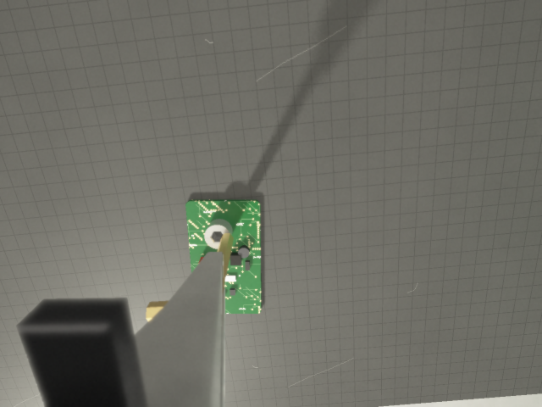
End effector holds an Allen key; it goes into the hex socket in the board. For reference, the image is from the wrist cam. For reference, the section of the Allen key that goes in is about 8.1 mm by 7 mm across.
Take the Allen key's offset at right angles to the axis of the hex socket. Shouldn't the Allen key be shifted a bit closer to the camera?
No

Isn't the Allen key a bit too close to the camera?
Yes

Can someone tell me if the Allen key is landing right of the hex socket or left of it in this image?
It's landing right of it.

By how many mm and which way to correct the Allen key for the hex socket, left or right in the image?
6 mm left

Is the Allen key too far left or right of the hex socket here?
right
